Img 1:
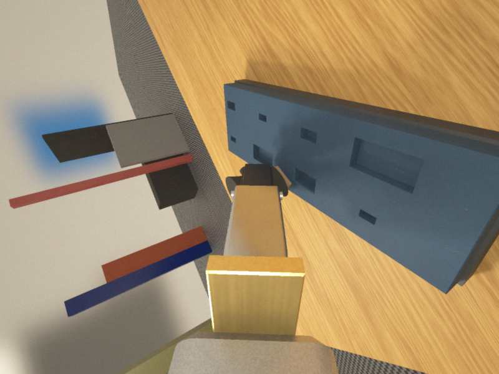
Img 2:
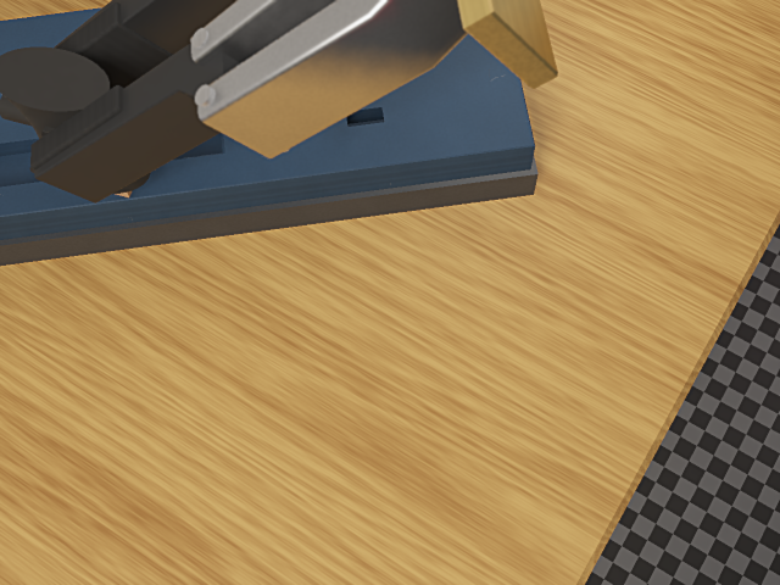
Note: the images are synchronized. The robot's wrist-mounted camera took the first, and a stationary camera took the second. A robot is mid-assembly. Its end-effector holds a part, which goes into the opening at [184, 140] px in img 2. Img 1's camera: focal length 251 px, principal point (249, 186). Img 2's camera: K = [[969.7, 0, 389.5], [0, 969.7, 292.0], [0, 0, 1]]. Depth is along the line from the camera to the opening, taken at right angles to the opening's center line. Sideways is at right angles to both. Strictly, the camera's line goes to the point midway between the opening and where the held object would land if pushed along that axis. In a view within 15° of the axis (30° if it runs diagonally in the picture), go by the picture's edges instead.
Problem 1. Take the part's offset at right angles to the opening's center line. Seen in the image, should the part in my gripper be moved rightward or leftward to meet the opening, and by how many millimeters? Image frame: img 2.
Rightward, 24.6 mm

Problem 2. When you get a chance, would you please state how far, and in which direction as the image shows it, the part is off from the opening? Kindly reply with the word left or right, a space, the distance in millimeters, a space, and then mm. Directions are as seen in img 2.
left 24.6 mm

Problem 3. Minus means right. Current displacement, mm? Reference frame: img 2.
24.6 mm

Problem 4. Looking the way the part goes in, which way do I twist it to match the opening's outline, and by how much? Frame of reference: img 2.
Counterclockwise, 25°

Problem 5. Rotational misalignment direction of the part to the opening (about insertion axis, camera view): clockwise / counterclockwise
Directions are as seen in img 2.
clockwise

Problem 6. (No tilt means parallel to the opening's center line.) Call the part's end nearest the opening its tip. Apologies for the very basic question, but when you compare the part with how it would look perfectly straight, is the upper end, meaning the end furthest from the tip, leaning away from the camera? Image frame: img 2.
Yes

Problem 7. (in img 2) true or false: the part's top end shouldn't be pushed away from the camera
true

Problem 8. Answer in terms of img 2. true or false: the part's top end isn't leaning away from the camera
false

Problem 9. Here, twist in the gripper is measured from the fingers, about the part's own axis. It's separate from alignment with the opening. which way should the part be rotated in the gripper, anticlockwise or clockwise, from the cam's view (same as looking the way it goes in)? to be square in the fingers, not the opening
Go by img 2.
anticlockwise

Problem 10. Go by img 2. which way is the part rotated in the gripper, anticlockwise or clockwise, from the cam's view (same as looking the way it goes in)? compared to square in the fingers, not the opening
clockwise

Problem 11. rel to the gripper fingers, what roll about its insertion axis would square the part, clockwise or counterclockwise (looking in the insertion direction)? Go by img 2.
counterclockwise
